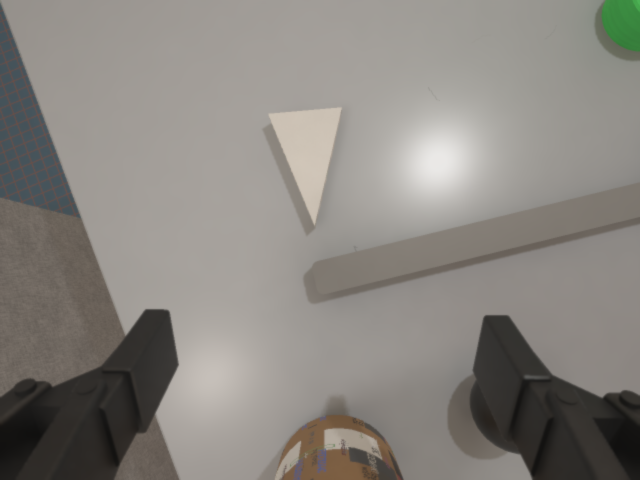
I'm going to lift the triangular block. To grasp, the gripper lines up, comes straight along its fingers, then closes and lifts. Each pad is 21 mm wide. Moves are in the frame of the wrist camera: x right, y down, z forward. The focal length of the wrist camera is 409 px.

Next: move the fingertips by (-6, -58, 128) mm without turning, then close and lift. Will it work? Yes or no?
Yes
